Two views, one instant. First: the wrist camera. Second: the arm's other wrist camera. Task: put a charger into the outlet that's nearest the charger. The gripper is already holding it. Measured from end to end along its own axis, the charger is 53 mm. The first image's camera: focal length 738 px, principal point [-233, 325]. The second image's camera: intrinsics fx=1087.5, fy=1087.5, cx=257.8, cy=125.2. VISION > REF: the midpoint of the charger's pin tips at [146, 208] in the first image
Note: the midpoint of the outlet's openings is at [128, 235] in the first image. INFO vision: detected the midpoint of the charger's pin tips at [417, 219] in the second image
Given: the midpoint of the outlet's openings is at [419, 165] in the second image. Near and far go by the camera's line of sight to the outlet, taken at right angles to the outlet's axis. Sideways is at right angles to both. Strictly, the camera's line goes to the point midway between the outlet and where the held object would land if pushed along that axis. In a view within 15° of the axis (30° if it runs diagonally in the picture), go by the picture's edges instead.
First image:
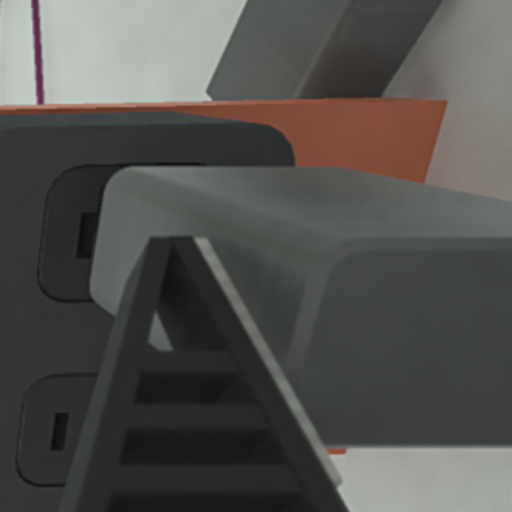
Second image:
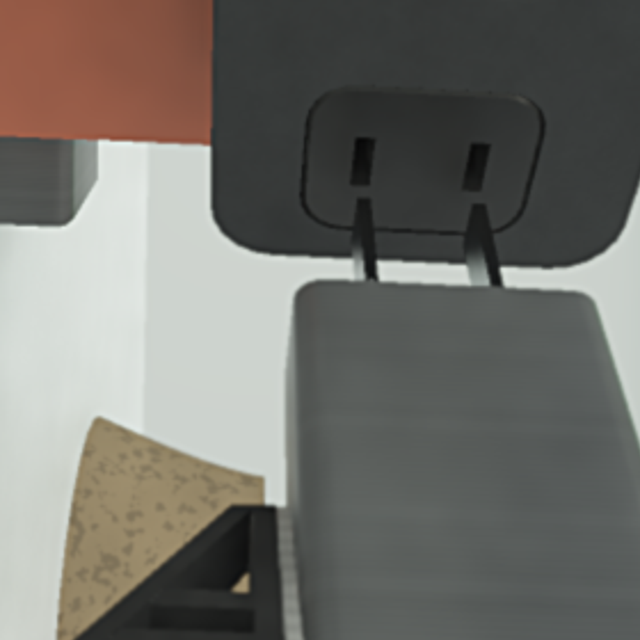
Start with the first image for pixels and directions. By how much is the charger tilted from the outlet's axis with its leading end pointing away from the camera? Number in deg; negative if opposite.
1

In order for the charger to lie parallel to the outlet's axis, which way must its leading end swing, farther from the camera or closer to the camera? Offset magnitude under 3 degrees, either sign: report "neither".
neither

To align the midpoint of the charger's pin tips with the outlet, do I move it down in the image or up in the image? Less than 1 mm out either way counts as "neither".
down

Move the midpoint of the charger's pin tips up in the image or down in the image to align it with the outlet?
down

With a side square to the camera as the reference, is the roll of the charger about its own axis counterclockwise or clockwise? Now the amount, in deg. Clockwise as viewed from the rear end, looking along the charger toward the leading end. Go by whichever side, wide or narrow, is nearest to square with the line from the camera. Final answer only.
21 degrees counterclockwise

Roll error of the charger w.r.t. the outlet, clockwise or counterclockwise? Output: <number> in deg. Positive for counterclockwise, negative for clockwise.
-1

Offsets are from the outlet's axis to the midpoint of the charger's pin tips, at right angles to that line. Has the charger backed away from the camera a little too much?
No
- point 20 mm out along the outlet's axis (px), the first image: [206, 272]
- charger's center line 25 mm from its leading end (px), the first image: [255, 253]
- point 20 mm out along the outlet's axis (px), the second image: [436, 296]
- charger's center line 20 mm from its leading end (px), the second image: [438, 359]
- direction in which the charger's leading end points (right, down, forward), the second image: [0.01, -0.61, 0.79]
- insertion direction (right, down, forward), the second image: [0.03, -0.61, 0.79]
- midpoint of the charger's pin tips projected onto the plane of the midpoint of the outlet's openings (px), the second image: [414, 196]
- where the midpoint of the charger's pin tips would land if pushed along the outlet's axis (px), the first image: [133, 203]
